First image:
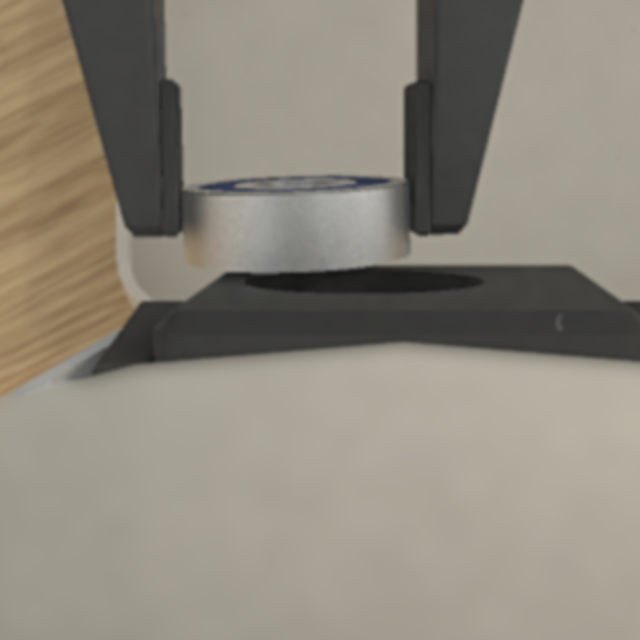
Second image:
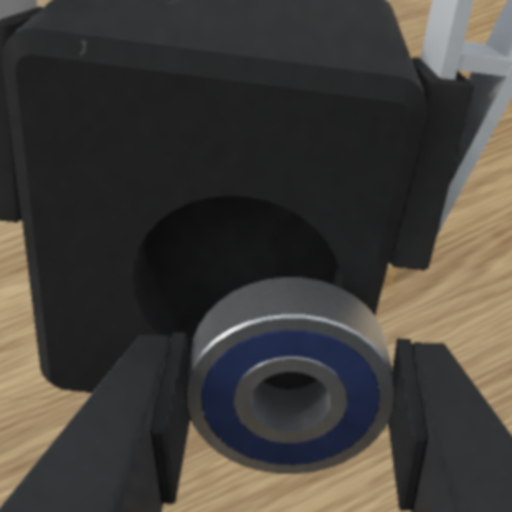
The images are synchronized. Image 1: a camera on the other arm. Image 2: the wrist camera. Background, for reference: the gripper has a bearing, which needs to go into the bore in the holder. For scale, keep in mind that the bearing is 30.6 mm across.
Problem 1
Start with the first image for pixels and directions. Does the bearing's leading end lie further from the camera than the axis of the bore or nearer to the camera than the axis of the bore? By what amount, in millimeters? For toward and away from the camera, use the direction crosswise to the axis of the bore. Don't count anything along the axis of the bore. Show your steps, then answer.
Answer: The first image: leading end at [298, 255], bore at [364, 281]
The second image: leading end at [289, 361], bore at [237, 289]
Let g be the gap along the axis, d the offset away from the first image's camera, and s the offset to the right in the first image
s ≈ -8.7 mm
In the first image it looks 3.5 mm out along the axis: 1.0 g + 0.1 d = 3.5
In the second image it looks 9.9 mm out along the axis: 0.58 g + 0.81 d + 0.07 s = 9.9
Solving: g = 2.4 mm, d = 11.3 mm
Final answer: further, 11.3 mm
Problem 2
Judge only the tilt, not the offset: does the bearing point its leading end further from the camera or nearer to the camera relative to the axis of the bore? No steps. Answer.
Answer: further
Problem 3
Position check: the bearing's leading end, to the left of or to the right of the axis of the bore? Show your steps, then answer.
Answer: Leading end at [298, 255], bore at [364, 281]
Gap along the axis ≈ 2.4 mm
Pushed straight in, it lands at [298, 273]
Its miss has a component of 65.9 px to the left
Scale that way ≈ 7.58 px/mm
Offset = 65.9 / 7.58 = 8.7 mm
Final answer: left
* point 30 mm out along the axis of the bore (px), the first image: [363, 40]
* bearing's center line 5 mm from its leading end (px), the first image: [296, 218]
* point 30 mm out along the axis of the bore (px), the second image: [217, 439]
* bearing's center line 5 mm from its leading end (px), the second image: [290, 381]
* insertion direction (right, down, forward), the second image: [0.03, -0.62, 0.78]
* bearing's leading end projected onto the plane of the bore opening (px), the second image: [289, 351]
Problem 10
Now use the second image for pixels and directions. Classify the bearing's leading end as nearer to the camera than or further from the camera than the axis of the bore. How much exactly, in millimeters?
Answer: further, 11.1 mm
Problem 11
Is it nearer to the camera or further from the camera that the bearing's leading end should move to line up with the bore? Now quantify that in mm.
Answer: nearer, 11.1 mm
